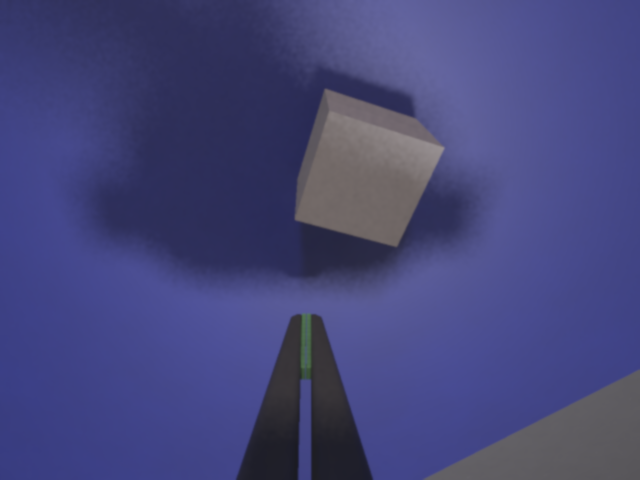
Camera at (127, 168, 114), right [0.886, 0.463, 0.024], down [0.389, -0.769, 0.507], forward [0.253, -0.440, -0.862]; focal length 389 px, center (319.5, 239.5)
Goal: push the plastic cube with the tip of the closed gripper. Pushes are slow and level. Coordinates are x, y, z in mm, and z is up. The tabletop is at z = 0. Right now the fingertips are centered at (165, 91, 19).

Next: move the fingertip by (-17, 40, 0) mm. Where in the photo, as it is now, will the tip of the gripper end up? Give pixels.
(316, 193)

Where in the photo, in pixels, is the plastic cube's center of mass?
(359, 165)

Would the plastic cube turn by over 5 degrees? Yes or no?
Yes
